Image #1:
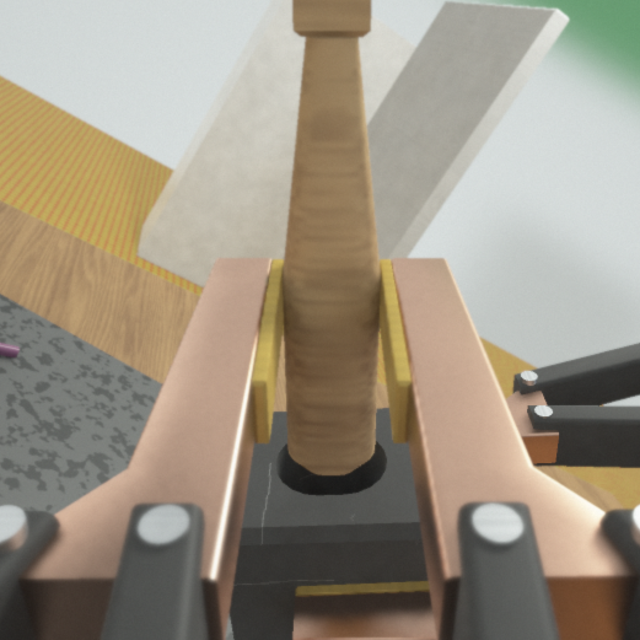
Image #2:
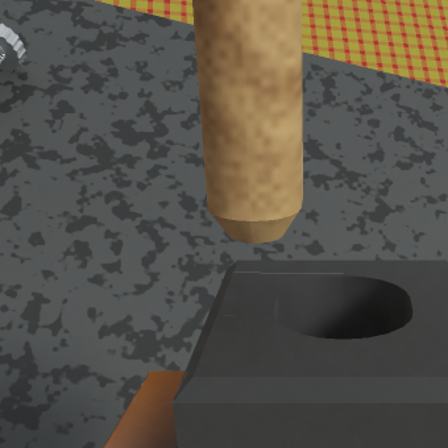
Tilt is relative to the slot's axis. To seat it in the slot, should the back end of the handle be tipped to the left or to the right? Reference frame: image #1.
left

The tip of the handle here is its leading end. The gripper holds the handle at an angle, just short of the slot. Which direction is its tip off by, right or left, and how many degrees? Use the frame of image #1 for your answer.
Left, 2 degrees

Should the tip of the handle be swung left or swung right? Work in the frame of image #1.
It should be swung right.

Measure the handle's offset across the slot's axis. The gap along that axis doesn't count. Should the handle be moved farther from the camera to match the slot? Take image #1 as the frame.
Yes

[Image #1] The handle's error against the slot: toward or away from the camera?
Toward
